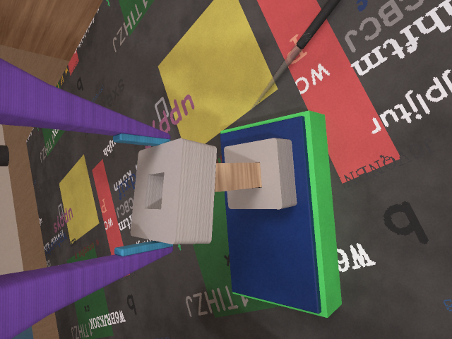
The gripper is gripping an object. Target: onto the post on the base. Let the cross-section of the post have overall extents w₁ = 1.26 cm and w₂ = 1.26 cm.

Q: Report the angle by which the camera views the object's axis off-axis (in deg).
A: 57

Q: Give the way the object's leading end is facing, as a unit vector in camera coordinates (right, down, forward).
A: [0.76, 0.14, 0.64]

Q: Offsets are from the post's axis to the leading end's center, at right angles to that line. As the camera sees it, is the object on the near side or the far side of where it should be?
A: the near side

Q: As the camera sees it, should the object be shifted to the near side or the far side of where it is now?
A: the far side

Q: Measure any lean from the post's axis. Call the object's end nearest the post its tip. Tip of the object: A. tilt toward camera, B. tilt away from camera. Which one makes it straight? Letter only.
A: B

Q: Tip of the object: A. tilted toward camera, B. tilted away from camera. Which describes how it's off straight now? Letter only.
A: A

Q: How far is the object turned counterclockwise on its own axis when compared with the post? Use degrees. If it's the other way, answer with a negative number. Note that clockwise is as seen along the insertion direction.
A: 0

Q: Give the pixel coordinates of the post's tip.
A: (208, 178)

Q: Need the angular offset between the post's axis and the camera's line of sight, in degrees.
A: 45

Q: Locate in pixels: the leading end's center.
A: (187, 194)

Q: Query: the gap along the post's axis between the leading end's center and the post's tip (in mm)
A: 15.9

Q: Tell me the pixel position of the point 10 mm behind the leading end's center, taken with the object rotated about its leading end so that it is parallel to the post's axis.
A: (167, 196)

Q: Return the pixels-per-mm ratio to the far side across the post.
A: 1.6

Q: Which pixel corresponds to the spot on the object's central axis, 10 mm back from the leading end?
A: (166, 192)

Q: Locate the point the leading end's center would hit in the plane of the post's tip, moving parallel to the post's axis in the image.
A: (214, 191)
